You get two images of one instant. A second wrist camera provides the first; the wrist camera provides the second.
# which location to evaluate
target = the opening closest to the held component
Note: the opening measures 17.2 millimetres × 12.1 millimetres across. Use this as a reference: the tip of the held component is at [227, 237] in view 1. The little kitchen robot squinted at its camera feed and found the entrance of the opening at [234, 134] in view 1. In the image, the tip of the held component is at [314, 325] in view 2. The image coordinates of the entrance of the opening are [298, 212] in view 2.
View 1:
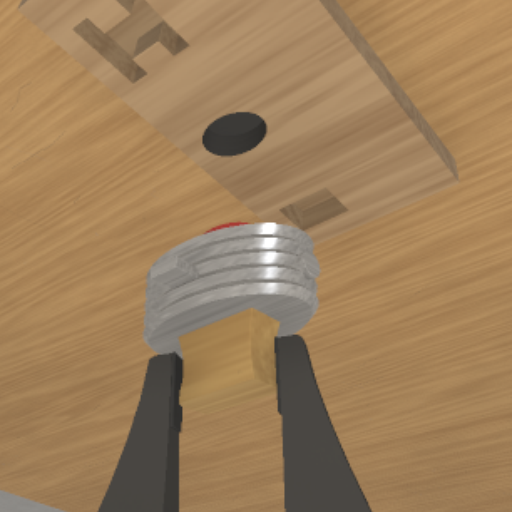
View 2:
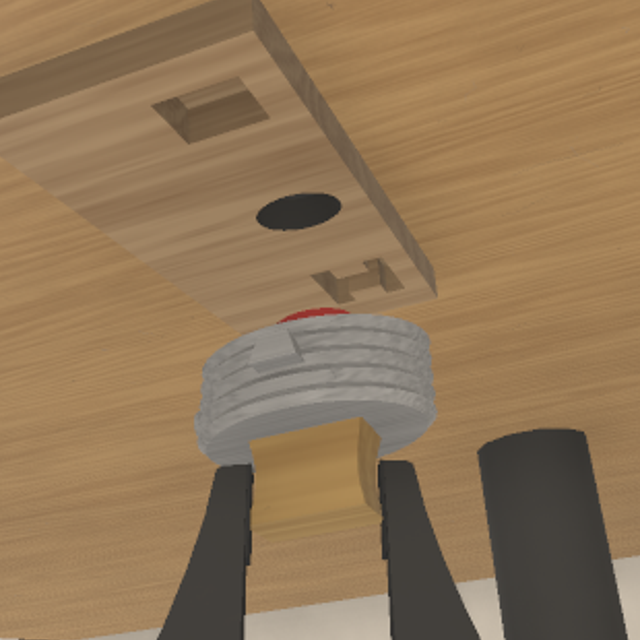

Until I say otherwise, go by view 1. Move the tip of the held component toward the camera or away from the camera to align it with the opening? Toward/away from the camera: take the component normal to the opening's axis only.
Toward

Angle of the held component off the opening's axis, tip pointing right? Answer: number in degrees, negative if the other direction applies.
-5.5

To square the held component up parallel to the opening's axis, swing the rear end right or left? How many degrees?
Left, 5.5 degrees

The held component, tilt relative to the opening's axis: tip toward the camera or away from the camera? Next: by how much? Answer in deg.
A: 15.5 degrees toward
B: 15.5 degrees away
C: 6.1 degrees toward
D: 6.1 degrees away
C

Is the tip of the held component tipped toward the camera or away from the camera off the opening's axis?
Toward

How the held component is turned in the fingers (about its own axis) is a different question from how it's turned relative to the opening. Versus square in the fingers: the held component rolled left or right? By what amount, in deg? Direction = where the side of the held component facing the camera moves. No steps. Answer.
Left, 24.0 degrees
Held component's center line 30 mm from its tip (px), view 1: [229, 368]
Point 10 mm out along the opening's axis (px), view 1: [231, 164]
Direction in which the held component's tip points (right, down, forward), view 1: [-0.06, -0.84, 0.53]
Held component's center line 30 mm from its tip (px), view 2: [316, 488]
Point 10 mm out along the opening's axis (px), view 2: [301, 257]
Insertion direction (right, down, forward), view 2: [-0.10, -0.91, 0.41]
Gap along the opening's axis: 27 mm
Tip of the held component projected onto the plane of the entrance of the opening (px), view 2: [304, 196]
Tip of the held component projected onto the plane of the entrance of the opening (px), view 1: [235, 151]

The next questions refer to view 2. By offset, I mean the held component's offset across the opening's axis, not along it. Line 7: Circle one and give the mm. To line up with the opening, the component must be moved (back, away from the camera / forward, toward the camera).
Back, away from the camera, 5 mm

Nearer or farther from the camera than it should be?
nearer

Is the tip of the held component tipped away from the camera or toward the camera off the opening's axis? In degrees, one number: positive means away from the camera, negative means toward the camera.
+7.7

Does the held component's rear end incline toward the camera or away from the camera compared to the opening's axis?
Toward
